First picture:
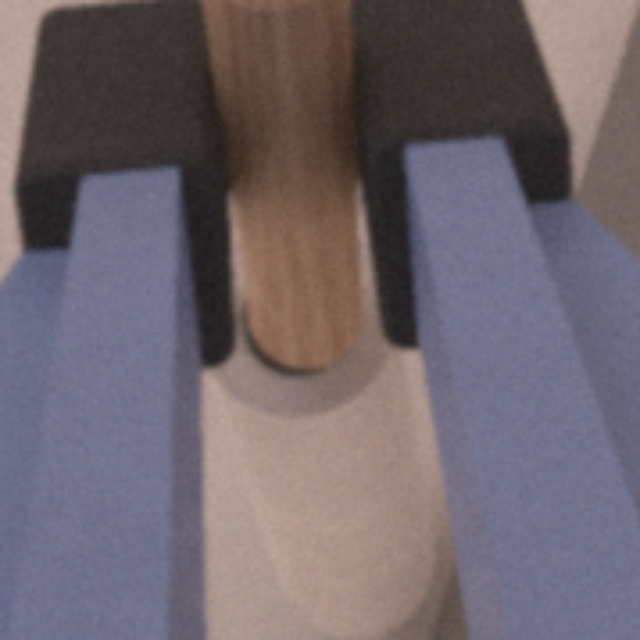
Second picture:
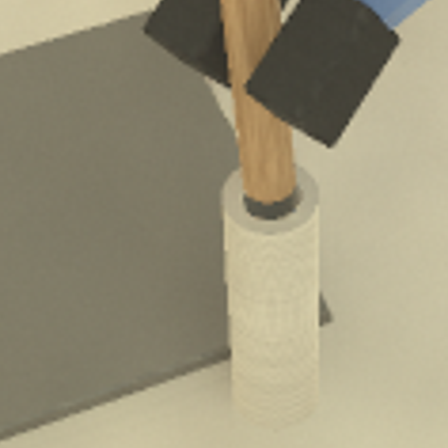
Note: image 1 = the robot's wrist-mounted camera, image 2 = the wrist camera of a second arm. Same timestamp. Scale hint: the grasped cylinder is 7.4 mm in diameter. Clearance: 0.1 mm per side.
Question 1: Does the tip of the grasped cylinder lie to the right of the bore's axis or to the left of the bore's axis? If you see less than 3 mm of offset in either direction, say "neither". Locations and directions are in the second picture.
neither
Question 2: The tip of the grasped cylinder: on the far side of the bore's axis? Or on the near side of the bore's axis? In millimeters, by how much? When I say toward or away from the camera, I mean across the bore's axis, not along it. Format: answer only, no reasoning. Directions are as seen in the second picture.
1 mm to the far side
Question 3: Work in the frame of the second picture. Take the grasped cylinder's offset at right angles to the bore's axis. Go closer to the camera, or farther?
Closer.
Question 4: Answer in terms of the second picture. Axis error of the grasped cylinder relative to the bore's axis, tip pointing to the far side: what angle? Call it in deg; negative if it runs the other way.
-2
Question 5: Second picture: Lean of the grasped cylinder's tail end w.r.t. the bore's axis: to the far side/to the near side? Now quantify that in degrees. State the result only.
2° to the far side
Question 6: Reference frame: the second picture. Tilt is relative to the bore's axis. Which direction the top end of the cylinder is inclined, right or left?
It is inclined to the left.
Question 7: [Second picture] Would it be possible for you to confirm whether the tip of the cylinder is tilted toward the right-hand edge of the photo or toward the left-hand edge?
It is tilted toward the right-hand edge.
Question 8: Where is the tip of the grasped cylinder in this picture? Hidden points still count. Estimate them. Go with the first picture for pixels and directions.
[307, 319]
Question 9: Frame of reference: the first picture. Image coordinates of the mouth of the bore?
[296, 315]
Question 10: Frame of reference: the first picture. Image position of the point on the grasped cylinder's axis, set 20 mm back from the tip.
[293, 173]
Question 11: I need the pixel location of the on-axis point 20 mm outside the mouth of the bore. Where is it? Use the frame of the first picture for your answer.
[261, 174]
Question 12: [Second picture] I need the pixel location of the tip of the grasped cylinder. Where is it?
[270, 187]
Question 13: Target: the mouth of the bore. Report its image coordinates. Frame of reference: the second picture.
[270, 196]
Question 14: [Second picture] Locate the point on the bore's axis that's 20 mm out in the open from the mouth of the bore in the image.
[267, 101]
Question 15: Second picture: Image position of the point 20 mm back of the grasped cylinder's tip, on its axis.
[259, 88]
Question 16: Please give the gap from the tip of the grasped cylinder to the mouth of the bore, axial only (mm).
1
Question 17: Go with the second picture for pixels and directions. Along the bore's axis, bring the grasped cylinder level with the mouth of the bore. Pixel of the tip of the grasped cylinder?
[270, 190]
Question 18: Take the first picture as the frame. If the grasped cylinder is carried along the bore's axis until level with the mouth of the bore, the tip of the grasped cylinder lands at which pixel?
[308, 324]
